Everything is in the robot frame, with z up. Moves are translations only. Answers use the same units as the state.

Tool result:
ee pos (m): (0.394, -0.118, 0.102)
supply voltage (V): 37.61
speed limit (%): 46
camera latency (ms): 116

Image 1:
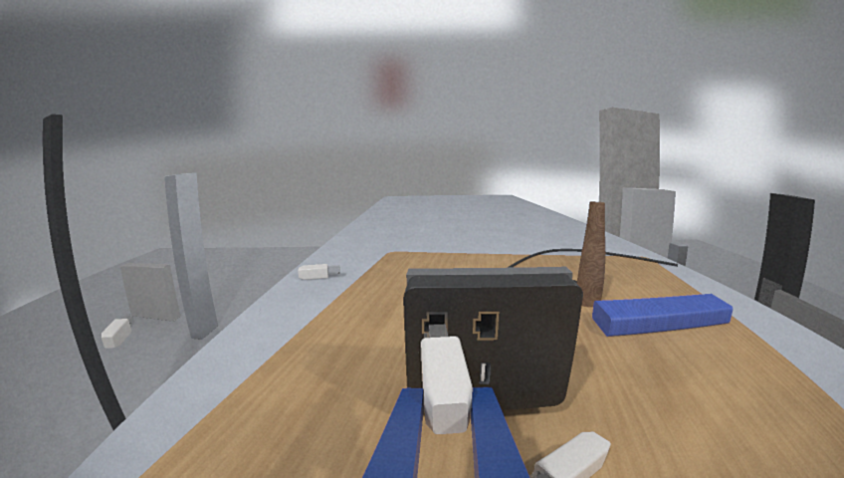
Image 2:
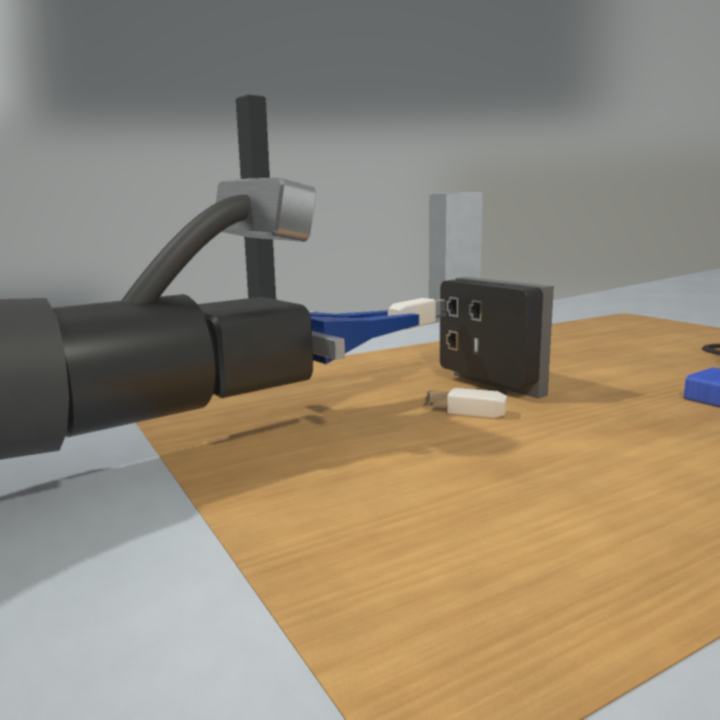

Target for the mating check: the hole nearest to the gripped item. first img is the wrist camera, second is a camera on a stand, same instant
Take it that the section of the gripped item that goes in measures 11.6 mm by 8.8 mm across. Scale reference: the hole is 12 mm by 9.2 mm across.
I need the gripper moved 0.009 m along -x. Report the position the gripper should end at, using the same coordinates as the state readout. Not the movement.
(0.385, -0.118, 0.102)
